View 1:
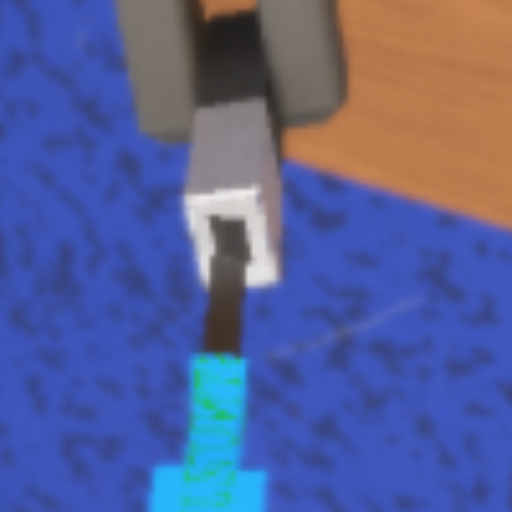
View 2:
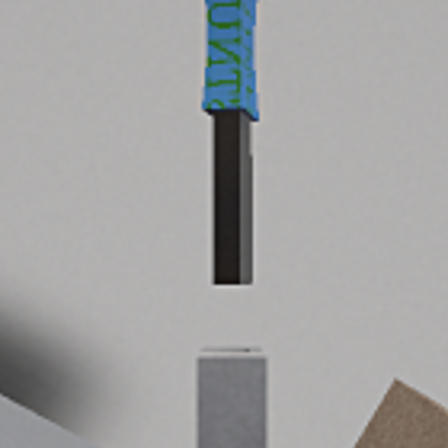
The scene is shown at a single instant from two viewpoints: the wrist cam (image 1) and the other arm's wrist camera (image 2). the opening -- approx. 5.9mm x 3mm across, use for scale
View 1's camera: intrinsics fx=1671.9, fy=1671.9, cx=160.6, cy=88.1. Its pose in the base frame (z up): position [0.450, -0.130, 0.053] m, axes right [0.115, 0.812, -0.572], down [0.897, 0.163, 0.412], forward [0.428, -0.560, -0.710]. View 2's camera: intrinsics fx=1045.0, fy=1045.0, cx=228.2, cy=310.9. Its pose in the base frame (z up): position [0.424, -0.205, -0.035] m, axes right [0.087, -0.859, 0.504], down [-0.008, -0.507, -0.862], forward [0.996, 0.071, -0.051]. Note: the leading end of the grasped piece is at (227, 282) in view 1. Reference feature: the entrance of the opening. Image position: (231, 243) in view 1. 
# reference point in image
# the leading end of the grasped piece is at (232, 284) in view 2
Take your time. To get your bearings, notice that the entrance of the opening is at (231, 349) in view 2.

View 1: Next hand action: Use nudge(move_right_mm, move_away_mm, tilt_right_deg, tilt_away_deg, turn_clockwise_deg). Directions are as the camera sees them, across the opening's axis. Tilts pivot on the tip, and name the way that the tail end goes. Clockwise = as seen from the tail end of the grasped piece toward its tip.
nudge(0.0, 0.0, 0, 0, -12)

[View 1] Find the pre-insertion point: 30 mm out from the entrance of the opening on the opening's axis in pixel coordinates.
(211, 477)

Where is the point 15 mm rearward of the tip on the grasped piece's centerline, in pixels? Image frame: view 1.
(219, 396)

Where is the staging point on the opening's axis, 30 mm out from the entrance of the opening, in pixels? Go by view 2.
(231, 25)

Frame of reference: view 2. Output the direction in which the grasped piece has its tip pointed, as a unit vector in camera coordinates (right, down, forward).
[0.00, 1.00, 0.01]

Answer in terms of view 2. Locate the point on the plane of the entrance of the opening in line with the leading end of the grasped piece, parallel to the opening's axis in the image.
(232, 349)

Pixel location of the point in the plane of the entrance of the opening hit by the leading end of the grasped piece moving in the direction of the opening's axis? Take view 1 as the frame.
(231, 243)

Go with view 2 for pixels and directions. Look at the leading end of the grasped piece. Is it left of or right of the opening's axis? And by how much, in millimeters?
0.0 mm
